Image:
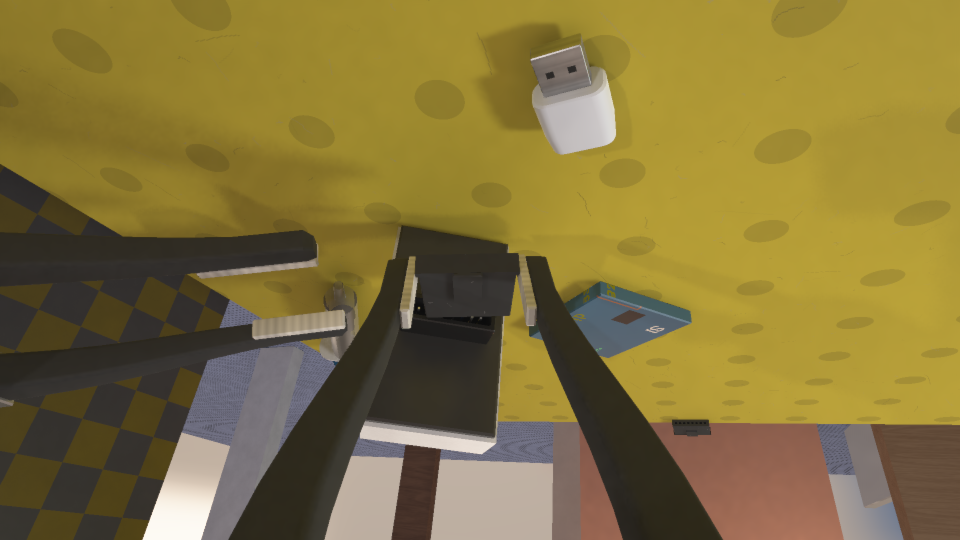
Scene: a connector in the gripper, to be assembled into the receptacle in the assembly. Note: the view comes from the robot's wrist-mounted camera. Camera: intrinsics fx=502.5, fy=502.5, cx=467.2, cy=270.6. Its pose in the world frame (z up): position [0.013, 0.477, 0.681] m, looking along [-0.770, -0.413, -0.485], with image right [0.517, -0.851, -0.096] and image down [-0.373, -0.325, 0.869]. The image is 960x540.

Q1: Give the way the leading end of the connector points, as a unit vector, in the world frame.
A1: [-0.85, -0.53, 0.01]
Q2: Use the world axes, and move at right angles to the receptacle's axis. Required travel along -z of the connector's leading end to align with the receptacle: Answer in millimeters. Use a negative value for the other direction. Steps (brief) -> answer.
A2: Move right ≈ -5.0 mm, along [0.35, -0.90, 0.25]
Move farther from the camera ≈ -1.0 mm, along [0.09, -0.23, -0.97]
z: -5.0 × 0.25 + -1.0 × -0.97 = -0.3 mm
So: +0.3
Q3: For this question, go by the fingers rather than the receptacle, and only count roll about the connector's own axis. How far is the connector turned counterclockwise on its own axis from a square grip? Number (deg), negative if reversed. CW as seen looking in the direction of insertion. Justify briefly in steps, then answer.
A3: Across its leading end, its midline runs from [426, 310] to [509, 308]
Square in the fingers, that would run from [426, 310] to [509, 308]
So it's rolled about 0°
So: 0
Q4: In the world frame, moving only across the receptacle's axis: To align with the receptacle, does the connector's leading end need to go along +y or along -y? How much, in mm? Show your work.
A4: Move right ≈ -5.0 mm, along [0.35, -0.90, 0.25]
Move farther from the camera ≈ -1.0 mm, along [0.09, -0.23, -0.97]
y: -5.0 × -0.9 + -1.0 × -0.23 = 4.7 mm
So: +y, 4.7 mm
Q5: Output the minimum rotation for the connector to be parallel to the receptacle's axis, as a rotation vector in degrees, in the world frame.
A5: [0, -1, -11]
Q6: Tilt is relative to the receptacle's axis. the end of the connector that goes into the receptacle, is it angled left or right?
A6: right
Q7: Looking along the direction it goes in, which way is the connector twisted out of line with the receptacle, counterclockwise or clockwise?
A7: It's twisted 6° counterclockwise out of line.
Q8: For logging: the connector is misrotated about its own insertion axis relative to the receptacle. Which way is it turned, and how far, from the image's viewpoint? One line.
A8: counterclockwise 6 degrees
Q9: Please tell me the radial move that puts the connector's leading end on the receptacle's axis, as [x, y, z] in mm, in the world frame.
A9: [-1.8, 4.8, -0.2]
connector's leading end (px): [468, 309]
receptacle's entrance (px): [450, 311]
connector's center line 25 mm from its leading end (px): [467, 270]
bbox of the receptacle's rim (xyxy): [407, 296, 492, 326]
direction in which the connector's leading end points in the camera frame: [0.01, 0.50, 0.87]
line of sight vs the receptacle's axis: 25°
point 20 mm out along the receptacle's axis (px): [460, 284]
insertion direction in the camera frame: [-0.18, 0.47, 0.87]
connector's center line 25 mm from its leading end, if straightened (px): [483, 273]
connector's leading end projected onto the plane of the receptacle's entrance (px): [465, 314]
